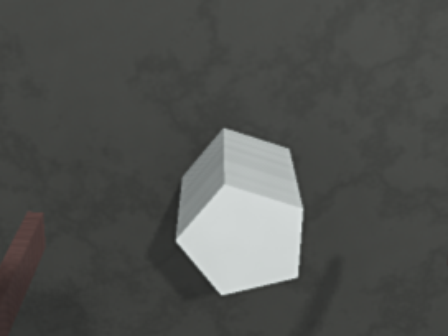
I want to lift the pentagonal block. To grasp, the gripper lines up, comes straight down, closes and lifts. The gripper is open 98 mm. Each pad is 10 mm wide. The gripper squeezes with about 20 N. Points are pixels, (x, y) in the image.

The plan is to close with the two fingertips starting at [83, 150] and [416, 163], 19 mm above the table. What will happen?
It slips out as the fingers close.
